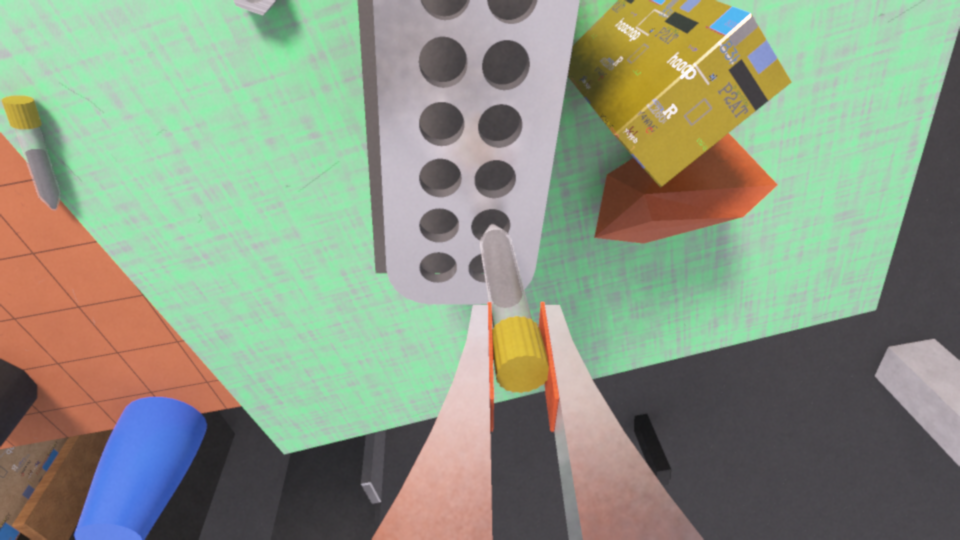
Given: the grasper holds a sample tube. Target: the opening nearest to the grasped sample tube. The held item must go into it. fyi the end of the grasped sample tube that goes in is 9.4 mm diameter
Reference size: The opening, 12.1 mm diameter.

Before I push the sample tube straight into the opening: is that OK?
Yes. It's lined up and straight, so slide it straight in.
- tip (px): [492, 227]
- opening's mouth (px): [490, 226]
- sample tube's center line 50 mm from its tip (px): [517, 344]
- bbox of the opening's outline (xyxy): [471, 209, 510, 242]
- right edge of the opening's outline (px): [510, 222]
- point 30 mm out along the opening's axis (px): [503, 287]
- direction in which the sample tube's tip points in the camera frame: [-0.09, -0.59, 0.80]
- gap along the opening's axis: 0.2 mm
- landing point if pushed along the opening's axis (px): [492, 227]
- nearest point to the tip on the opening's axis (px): [490, 226]
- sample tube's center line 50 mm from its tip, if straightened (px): [517, 344]
